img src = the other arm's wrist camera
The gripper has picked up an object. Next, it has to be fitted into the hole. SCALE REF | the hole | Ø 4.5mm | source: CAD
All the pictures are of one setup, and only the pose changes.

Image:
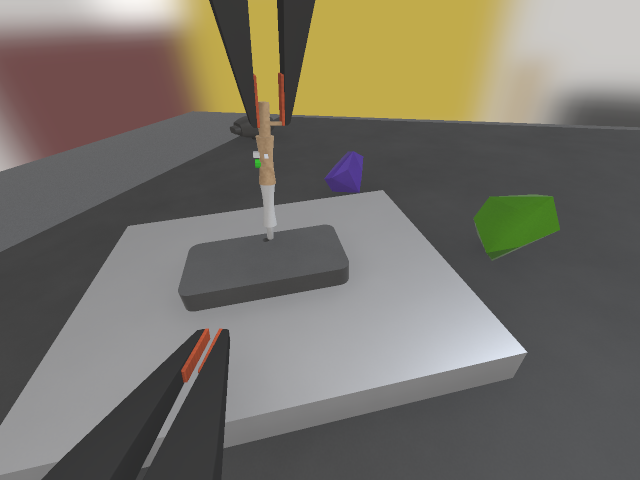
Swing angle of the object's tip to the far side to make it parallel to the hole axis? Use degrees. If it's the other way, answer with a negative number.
6
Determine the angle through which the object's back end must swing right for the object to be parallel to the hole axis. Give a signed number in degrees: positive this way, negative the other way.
-6
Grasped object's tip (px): [270, 238]
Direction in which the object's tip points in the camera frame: [-0.03, 0.88, 0.47]

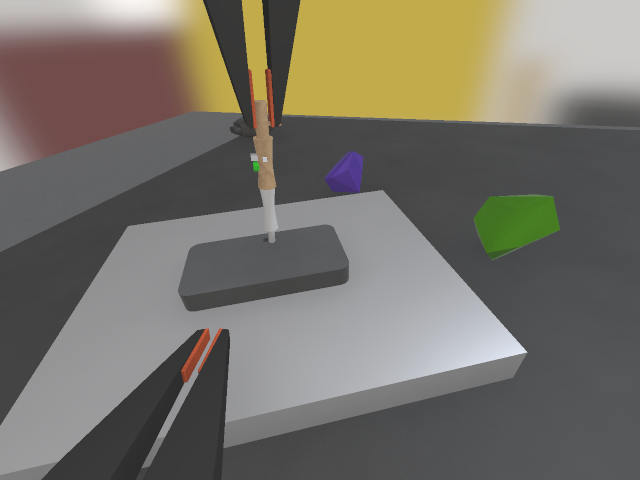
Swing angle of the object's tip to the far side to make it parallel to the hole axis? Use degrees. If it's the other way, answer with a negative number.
1
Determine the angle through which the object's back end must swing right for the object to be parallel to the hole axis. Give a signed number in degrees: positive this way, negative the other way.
-4
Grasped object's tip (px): [272, 241]
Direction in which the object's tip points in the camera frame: [-0.01, 0.84, 0.55]

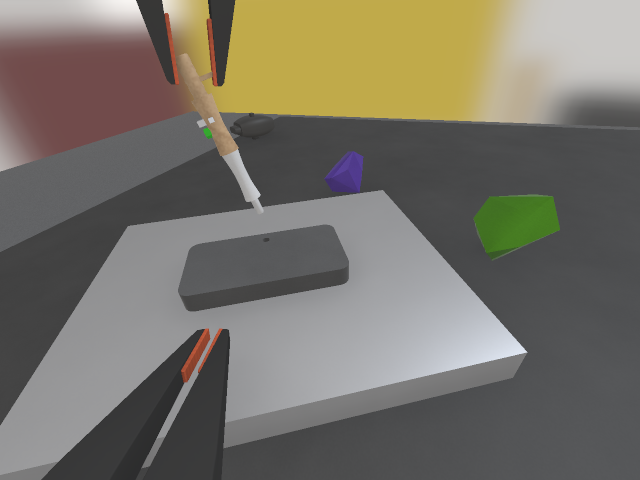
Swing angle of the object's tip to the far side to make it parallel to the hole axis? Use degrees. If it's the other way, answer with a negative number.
5
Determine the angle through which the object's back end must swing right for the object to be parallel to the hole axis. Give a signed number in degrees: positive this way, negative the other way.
15
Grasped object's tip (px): [260, 212]
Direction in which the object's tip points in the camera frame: [0.33, 0.79, 0.52]

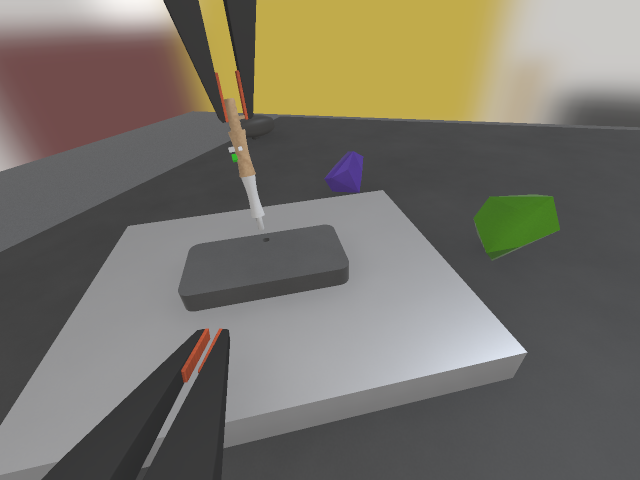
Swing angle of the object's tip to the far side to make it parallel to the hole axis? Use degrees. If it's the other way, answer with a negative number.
12
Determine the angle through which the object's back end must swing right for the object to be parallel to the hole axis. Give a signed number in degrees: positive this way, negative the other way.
3
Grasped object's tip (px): [261, 229]
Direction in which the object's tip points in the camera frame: [0.15, 0.90, 0.40]

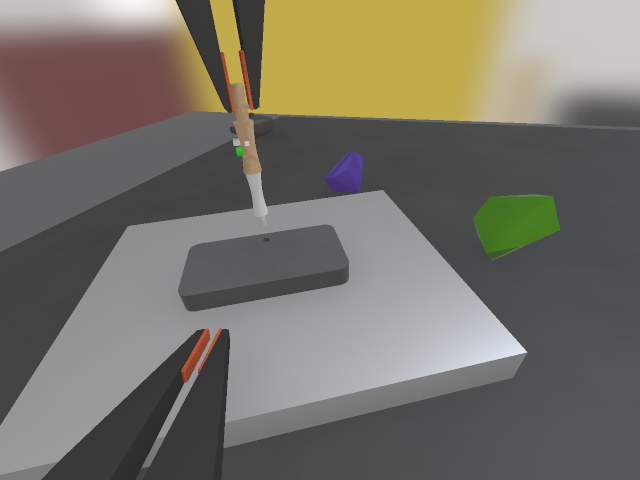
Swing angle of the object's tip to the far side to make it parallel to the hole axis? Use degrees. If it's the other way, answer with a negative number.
0
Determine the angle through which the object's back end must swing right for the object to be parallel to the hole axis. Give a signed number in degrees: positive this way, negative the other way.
0
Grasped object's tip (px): [263, 226]
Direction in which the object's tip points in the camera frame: [0.05, 0.82, 0.57]

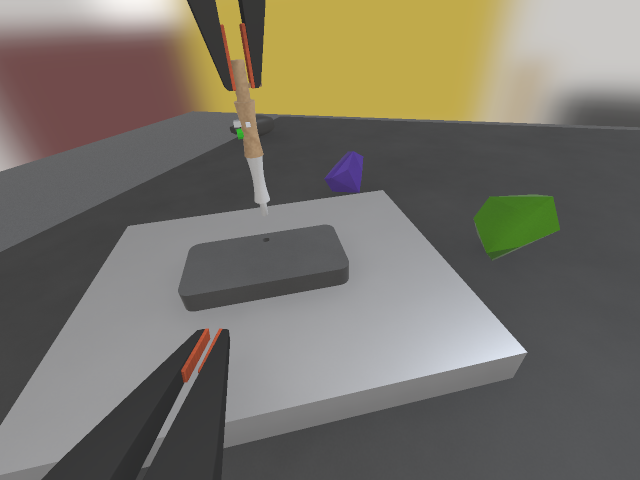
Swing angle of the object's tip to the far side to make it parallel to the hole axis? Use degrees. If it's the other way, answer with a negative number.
0
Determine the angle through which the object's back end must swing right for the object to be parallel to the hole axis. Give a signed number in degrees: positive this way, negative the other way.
0
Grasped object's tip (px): [265, 214]
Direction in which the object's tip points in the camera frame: [0.05, 0.82, 0.57]

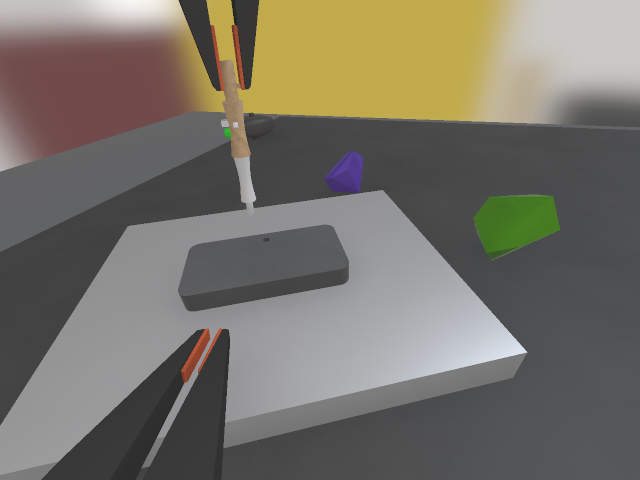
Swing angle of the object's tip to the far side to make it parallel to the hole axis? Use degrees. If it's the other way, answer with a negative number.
-1
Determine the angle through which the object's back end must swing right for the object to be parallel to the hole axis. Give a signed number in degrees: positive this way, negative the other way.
-2
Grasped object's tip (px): [251, 214]
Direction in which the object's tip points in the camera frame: [0.01, 0.82, 0.57]
